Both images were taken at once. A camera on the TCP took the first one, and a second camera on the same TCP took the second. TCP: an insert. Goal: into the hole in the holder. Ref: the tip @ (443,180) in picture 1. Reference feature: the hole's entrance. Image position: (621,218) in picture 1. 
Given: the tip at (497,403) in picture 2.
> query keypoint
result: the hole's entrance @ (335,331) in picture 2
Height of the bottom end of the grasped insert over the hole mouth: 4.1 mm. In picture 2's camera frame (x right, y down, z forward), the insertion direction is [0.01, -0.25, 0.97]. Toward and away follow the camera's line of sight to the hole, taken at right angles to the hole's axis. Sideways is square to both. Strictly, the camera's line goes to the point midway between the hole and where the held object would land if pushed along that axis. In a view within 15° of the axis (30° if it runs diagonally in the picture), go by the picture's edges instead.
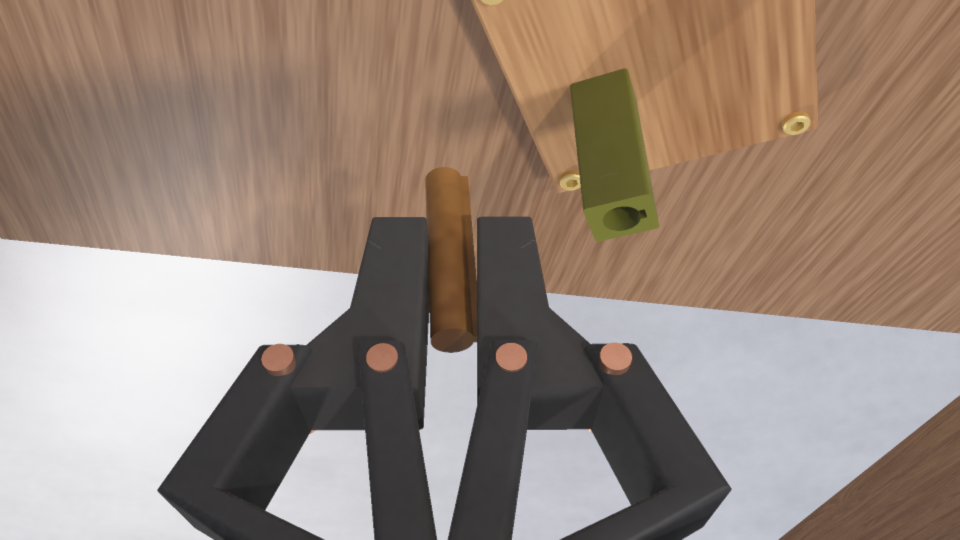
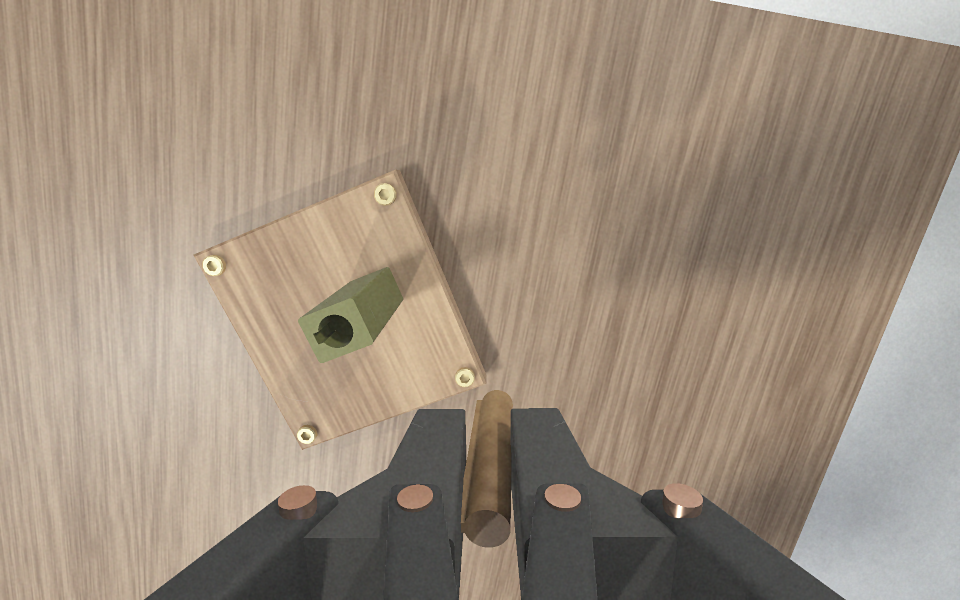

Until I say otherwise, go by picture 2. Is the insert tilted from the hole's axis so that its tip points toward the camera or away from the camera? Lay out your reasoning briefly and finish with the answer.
Tip at (497,403)
30 mm back along its center line: (489,498)
If it were straight, that would be at (502,491)
The difference has a component of 10.9 px away from the camera
At about 5.34 px/mm, that's 10.9 / 5.34 = 2.0 mm
Its rear end leans asin(2.0 / 30) = 4° that way, so its tip points toward the camera
Answer: toward

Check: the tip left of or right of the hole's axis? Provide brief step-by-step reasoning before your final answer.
Tip at (497,403), hole at (335,331)
Gap along the axis ≈ 4.1 mm
Pushed straight in, it lands at (496,395)
Its miss has a component of 173.3 px right
Scale that way ≈ 4.3 px/mm
Offset = 173.3 / 4.3 = 40.3 mm
Answer: right

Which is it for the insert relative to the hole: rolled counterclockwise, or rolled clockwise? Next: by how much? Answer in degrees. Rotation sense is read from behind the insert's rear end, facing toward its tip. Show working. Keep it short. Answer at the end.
Across its tip, its midline runs from (479,403) to (515,404)
Matched to the hole, that would run from (480,409) to (514,398)
So it's rolled about 21° clockwise
Answer: clockwise, 21 deg

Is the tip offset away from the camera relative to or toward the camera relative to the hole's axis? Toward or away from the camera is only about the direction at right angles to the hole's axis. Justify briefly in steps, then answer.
Picture 2: tip at (497,403), hole at (335,331)
Picture 1: tip at (443,180), hole at (621,218)
Let g be the gap along the axis, d the offset away from picture 2's camera, and s the offset to the right in picture 2
s ≈ 40.4 mm
In picture 2 it looks -12.4 mm out along the axis: 0.44 g + 0.81 d - 0.38 s = -12.4
In picture 1 it looks -12.4 mm out along the axis: 0.78 g - 0.51 d - 0.37 s = -12.4
Solving: g = 4.2 mm, d = 1.4 mm
Answer: away
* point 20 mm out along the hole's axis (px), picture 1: (633,297)
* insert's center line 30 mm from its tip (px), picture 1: (450,308)
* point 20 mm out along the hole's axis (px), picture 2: (300,365)
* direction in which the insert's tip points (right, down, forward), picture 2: [0.08, -0.30, 0.95]
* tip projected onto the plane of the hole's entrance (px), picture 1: (444,165)

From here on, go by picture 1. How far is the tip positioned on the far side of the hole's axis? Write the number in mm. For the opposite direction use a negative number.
-20.0

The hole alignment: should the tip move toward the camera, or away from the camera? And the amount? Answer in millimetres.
away, 20.0 mm
